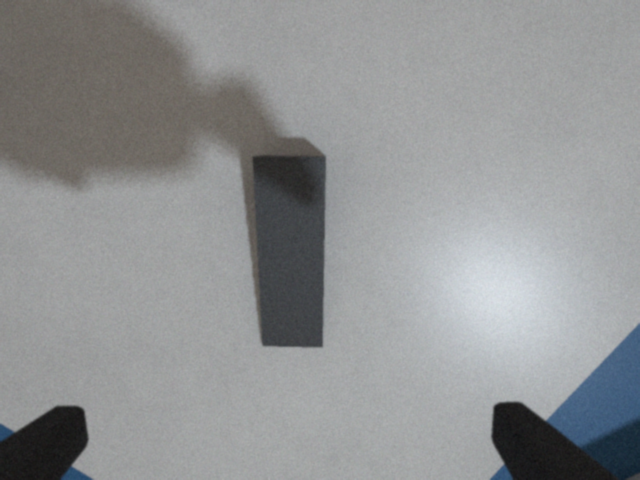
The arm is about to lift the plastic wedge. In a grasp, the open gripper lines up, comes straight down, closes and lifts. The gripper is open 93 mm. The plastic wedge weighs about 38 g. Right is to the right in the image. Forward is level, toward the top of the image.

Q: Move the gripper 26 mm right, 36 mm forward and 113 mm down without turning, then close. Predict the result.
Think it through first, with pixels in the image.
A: Open fingertips: (264, 205) and (466, 201)
Their height above the table: 14 mm
Way in: a finger hits the plastic wedge at (260, 197).
Answer: A finger hits the plastic wedge on the way in.
